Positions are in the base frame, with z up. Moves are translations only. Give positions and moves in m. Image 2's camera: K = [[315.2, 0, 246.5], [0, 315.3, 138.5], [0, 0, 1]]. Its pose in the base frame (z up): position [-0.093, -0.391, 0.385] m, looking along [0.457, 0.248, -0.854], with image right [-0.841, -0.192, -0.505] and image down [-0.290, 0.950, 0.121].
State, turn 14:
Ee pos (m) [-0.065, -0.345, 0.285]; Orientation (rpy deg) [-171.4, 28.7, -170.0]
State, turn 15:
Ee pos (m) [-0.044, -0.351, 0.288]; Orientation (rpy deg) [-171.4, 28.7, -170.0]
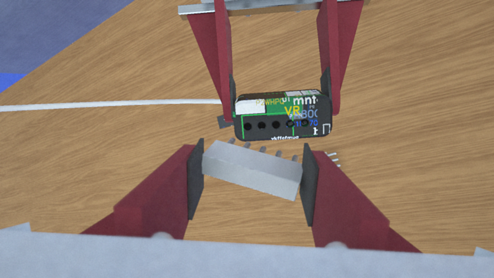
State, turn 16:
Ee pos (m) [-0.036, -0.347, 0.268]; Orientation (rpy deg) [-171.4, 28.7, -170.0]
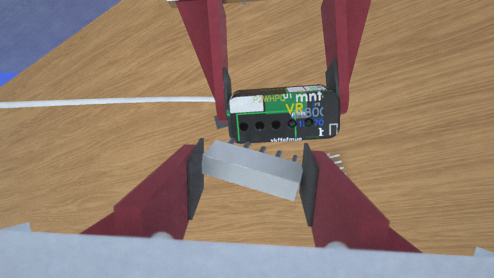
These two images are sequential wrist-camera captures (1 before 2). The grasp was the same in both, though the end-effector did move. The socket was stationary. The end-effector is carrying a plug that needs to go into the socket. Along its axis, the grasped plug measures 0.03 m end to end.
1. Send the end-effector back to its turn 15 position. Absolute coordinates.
[-0.044, -0.351, 0.288]
